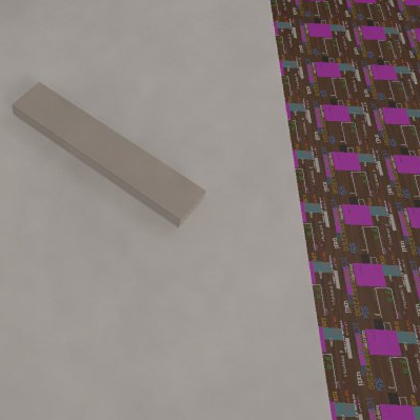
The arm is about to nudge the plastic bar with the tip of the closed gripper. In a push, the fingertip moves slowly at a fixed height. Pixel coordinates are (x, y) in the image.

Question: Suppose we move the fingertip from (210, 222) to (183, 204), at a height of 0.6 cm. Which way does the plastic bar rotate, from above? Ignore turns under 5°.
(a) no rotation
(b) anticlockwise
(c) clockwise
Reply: a
